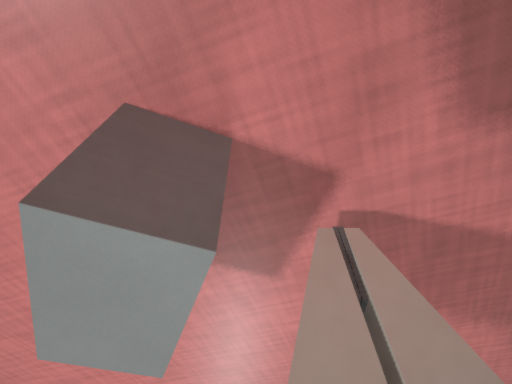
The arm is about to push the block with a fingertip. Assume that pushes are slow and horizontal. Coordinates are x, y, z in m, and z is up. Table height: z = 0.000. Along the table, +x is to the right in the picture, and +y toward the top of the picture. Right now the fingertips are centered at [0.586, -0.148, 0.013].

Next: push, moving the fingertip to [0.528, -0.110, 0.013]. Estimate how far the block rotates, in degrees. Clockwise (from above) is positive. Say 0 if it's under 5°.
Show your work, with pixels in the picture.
The push goes from [333, 242] to [129, 133].
In the picture, it goes mostly left.
The center of mass is at [143, 239]. Projected to the push's height, it's at [153, 215].
The push's line passes above the center of mass.
Pushing left, above the center of mass, turns it counterclockwise.
Answer: -59
